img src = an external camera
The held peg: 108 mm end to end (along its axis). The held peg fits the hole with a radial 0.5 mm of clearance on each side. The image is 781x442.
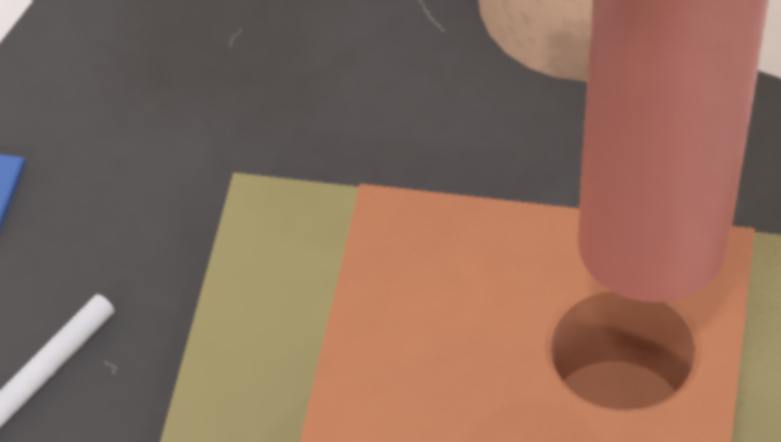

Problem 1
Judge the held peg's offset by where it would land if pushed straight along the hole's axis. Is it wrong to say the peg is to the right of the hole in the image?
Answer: No

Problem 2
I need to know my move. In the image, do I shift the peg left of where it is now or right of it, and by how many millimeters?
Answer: Left of it, 3.2 mm

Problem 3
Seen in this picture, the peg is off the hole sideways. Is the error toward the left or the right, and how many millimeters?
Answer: Toward the right, 3.2 mm
